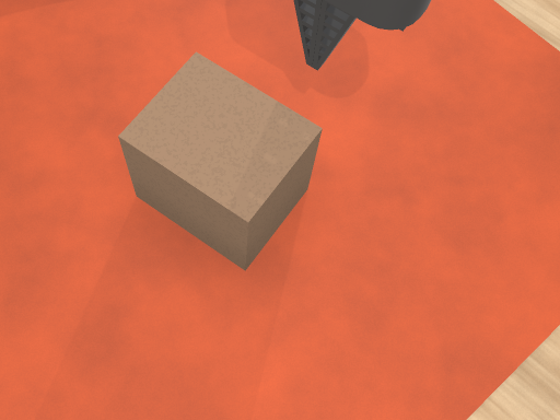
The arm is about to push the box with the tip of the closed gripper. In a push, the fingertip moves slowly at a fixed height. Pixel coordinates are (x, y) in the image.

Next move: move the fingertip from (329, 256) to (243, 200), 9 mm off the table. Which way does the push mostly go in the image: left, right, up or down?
left

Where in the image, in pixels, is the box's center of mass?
(221, 165)

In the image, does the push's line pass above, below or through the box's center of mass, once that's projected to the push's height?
Through it

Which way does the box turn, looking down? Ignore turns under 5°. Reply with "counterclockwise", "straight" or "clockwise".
straight
